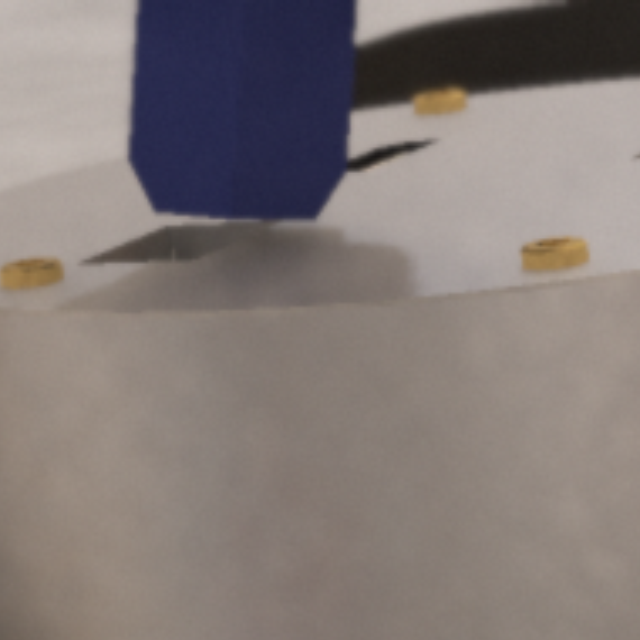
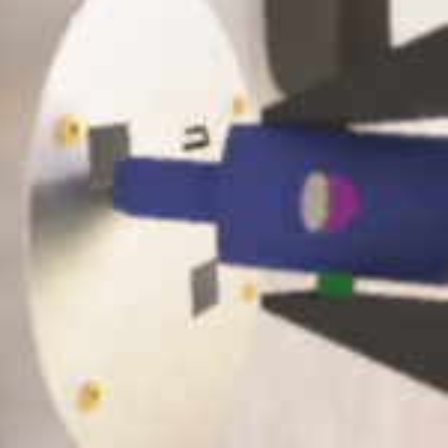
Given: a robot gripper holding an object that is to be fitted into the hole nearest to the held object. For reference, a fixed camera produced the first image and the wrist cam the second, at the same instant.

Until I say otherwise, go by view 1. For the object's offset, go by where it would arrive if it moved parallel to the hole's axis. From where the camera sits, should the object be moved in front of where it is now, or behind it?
behind

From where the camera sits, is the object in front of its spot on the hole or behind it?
in front

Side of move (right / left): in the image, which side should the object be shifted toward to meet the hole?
Left

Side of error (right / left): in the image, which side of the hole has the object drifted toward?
Right

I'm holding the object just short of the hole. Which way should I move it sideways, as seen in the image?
Left.

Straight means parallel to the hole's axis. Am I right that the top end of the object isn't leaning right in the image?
No

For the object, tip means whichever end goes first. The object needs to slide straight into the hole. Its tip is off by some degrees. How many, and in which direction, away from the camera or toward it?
7 degrees, toward the camera.

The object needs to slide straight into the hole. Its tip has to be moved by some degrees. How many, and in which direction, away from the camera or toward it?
7 degrees, away from the camera.

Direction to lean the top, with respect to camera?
Toward the camera.
